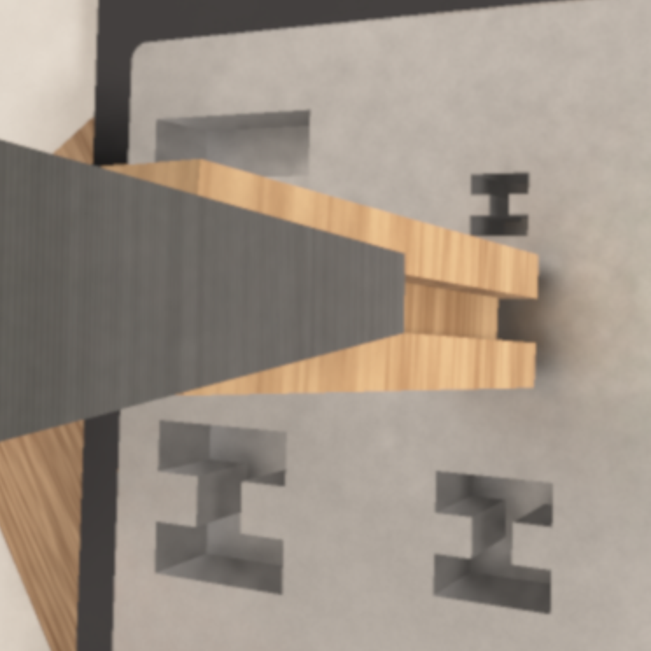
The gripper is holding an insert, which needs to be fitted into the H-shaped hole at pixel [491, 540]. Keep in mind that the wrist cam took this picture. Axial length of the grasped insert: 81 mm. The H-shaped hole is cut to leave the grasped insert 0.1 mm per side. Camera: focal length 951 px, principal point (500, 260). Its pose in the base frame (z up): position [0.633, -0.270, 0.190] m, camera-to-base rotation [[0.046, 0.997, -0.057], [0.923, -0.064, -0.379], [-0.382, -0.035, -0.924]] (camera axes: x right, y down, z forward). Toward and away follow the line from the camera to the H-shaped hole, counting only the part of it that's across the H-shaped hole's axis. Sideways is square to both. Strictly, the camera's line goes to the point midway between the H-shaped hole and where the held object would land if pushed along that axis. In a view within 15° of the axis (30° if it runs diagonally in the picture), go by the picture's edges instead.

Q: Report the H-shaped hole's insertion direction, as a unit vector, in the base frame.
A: [0.00, 0.00, -1.00]
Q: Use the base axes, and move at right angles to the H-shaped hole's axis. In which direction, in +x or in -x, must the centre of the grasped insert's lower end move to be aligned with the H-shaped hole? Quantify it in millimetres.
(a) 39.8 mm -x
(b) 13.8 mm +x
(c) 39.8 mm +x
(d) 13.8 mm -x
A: c
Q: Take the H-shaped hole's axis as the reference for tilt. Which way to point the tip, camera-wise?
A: Away from the camera.
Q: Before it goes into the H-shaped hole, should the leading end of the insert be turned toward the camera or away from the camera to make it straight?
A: away
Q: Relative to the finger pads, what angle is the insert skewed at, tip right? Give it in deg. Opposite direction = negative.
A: 4
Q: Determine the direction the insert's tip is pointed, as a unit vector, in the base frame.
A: [0.08, 0.06, -0.99]
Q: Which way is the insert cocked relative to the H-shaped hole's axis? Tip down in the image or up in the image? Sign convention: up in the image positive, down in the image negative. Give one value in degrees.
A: -5
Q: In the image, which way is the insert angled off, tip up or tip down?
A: Tip down
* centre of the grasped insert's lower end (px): (477, 319)
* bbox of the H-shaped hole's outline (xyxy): [433, 470, 553, 614]
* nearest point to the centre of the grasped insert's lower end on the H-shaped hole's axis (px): (479, 548)
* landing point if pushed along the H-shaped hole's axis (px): (489, 319)
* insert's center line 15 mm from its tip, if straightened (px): (439, 321)
